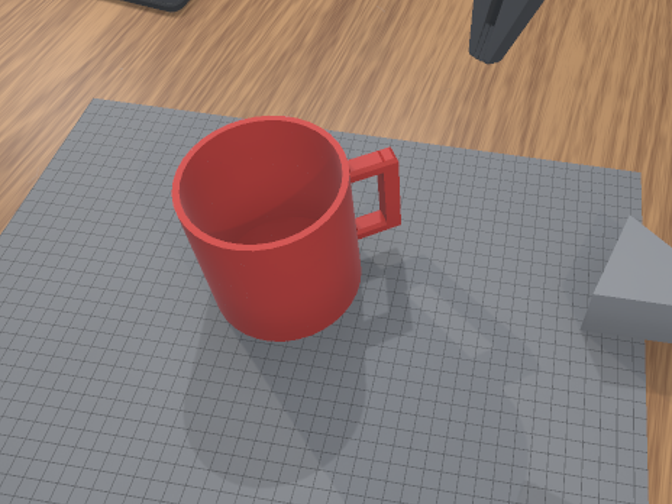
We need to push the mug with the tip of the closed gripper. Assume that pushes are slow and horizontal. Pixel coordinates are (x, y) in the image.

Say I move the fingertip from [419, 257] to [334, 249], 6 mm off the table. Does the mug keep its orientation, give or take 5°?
No
